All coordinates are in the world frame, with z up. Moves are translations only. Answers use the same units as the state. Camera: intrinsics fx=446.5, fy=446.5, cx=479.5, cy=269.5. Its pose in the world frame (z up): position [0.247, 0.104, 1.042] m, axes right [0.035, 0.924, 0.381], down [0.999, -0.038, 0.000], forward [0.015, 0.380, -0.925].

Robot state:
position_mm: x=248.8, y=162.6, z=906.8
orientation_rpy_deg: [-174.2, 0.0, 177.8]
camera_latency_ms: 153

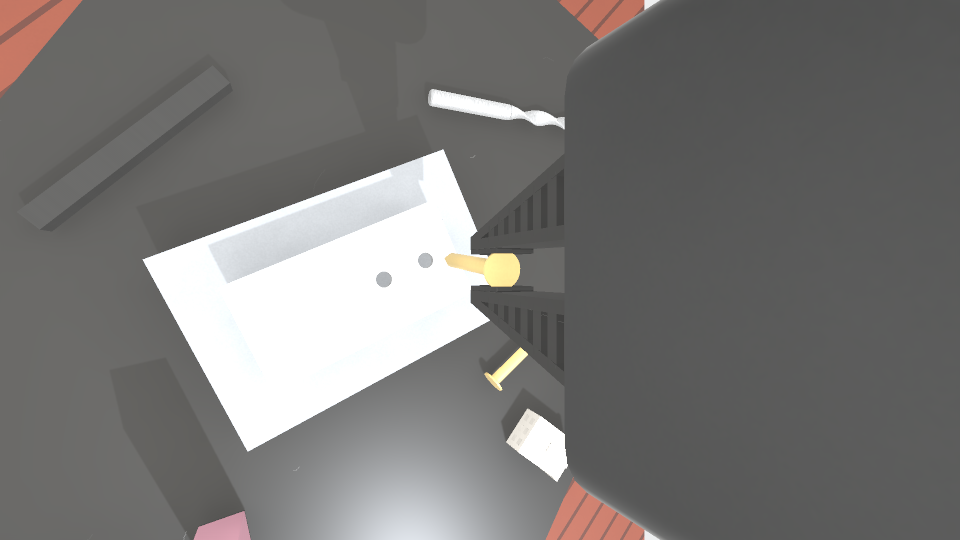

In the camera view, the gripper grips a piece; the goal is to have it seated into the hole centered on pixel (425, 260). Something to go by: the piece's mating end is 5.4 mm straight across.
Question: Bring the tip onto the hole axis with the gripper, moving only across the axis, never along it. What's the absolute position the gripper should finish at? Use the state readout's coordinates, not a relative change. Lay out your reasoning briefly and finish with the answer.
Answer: Now at x=248.8, y=162.6, z=906.8
Move by x=0.5, y=-8.0, z=0.0
x: 248.8 + 0.5 = 249.3
y: 162.6 - 8.0 = 154.6
z: 906.8 + 0.0 = 906.8
=> x=249.3, y=154.6, z=906.8
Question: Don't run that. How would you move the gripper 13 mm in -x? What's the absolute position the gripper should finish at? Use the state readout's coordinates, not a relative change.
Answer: x=235.8, y=162.6, z=906.8
